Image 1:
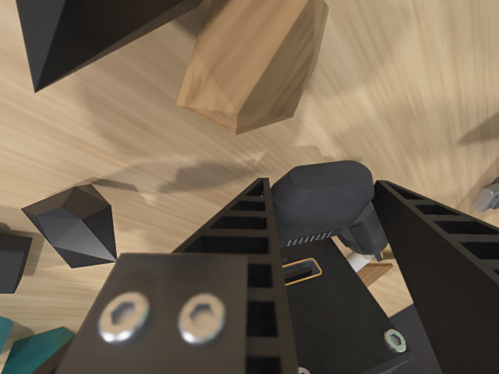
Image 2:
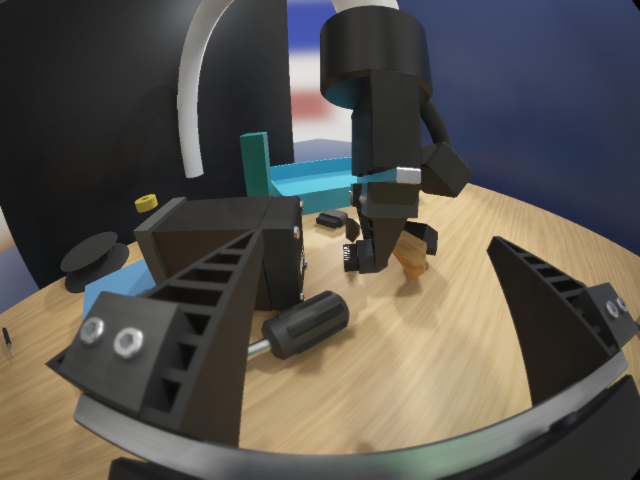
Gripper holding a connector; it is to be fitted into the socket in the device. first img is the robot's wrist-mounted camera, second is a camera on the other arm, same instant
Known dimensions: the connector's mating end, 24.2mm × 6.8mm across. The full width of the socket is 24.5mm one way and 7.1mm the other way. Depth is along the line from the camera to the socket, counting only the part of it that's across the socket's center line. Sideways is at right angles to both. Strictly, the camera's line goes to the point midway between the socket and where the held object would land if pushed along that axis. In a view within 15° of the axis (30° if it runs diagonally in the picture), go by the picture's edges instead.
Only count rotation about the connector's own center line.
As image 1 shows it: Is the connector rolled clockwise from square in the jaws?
no

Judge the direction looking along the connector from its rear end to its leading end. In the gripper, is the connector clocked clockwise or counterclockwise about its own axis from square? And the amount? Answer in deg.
17 degrees counterclockwise

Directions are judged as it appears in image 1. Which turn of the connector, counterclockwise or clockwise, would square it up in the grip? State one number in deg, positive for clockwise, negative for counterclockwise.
17
